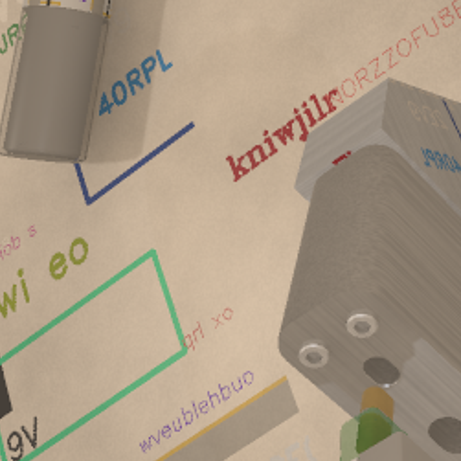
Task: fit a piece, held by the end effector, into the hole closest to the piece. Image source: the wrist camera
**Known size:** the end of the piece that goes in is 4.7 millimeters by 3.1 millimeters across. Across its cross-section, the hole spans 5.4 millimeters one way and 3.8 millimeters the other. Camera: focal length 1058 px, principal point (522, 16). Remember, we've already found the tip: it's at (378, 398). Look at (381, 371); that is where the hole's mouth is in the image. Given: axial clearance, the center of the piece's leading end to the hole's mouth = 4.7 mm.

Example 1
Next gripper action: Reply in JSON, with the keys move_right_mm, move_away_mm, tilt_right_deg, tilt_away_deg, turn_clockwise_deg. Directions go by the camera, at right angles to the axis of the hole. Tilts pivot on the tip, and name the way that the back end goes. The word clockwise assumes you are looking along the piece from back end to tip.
{"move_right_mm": 0.0, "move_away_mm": 0.0, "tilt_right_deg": 0, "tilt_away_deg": 0, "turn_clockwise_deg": 0}
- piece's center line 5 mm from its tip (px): (375, 428)
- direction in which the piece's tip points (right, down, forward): [-0.04, -0.44, 0.90]
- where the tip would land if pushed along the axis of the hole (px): (381, 371)
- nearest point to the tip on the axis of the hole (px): (378, 398)
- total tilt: 0°
